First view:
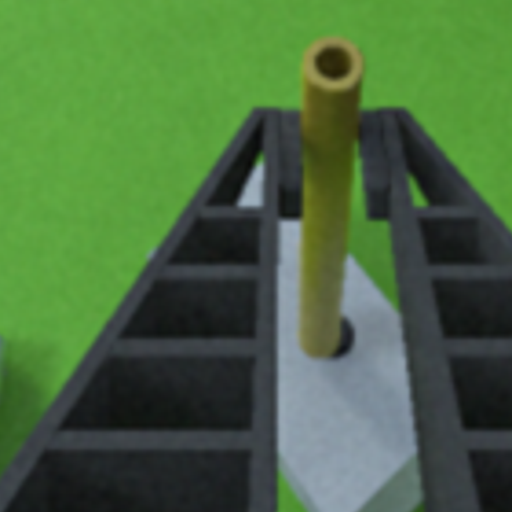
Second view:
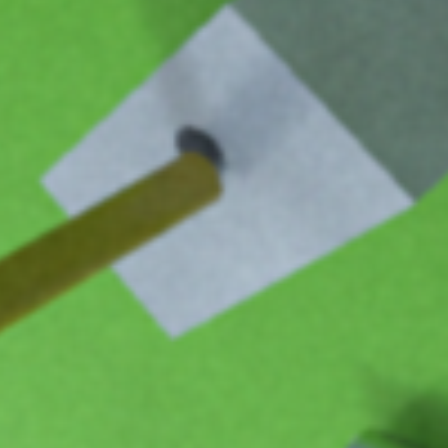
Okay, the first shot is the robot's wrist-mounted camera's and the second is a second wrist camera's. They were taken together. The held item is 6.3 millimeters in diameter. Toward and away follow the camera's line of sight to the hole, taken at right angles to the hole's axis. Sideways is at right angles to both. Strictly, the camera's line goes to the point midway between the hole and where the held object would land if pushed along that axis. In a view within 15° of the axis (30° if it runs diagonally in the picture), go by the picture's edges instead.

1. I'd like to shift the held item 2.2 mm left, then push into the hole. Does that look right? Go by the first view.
Not yet. That move goes the wrong way. Tilt the held item's tail end 7° left, pivoting on its tip. Shift the held item 2.2 mm right. Then slide it straight in.
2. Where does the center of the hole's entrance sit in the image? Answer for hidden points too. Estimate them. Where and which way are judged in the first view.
[333, 335]
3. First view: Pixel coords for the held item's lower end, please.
[318, 336]
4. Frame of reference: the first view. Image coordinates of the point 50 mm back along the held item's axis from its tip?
[326, 181]
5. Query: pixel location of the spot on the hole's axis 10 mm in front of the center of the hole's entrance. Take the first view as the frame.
[327, 311]
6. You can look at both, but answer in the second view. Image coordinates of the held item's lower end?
[198, 178]
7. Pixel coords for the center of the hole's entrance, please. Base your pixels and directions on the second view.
[199, 152]
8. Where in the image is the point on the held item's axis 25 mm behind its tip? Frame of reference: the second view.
[34, 274]
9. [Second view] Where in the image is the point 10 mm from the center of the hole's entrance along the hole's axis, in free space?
[140, 198]
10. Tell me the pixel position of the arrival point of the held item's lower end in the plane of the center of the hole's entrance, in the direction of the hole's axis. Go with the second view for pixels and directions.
[209, 169]
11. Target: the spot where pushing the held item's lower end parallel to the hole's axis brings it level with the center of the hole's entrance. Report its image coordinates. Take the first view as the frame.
[319, 341]
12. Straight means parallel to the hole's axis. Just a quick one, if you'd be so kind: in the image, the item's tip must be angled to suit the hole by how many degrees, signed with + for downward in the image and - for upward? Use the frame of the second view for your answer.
-6°
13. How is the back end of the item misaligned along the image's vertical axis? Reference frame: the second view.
Tilted up
